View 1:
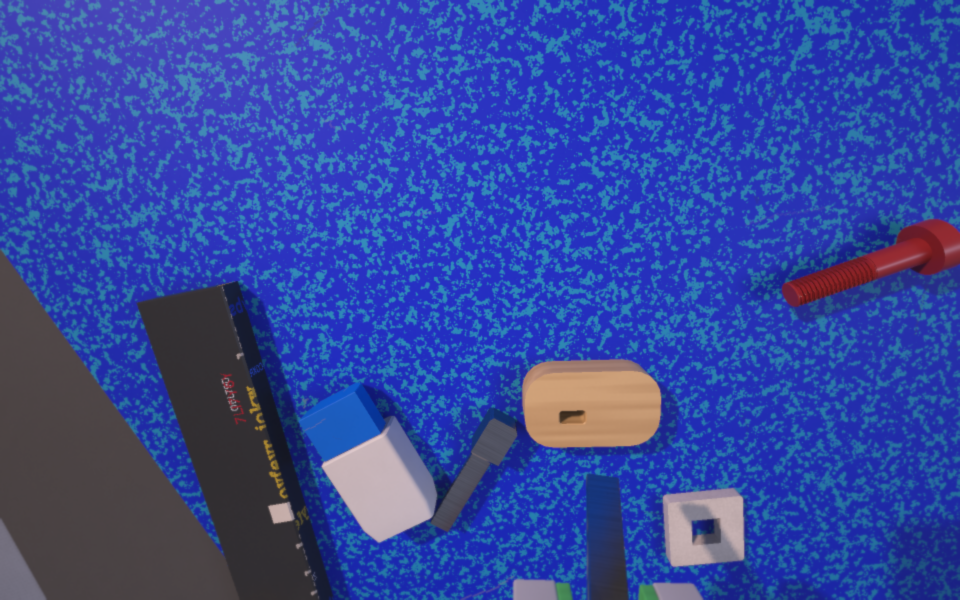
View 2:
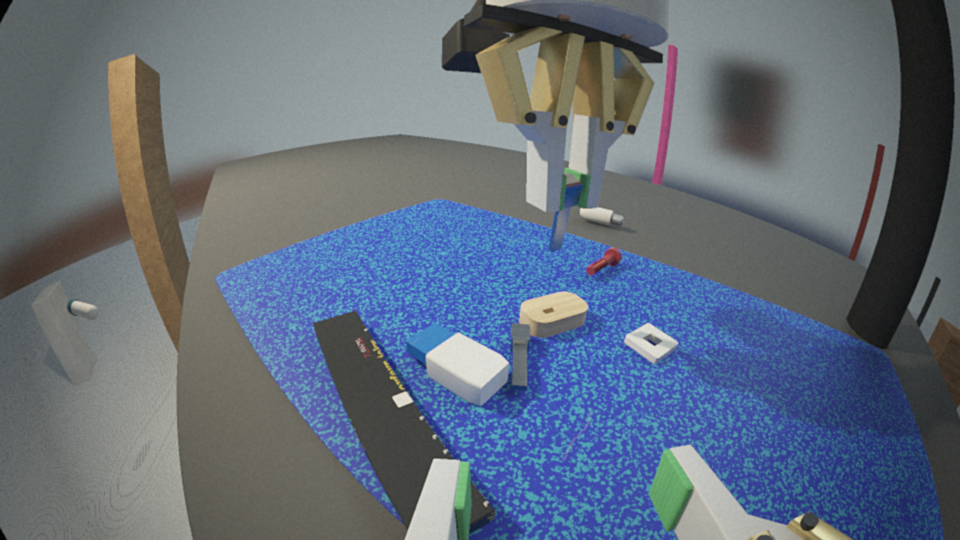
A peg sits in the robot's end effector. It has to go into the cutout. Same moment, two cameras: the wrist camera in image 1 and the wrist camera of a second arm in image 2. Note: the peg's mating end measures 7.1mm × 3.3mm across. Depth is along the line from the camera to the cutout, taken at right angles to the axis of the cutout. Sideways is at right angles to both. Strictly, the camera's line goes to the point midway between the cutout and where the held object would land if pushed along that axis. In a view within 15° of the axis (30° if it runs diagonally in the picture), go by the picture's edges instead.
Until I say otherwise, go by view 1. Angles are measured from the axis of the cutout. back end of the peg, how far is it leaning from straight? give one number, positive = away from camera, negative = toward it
+13°

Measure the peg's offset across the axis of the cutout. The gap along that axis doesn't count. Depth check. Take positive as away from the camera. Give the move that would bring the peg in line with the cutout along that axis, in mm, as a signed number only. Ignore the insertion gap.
+3

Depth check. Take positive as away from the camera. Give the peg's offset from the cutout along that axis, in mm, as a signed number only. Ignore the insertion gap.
-3

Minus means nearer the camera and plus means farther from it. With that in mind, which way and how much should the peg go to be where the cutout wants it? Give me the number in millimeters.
+3 mm

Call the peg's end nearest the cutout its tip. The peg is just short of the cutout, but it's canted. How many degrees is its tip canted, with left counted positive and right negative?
-16°

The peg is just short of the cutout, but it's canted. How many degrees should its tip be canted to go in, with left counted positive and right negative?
+16°
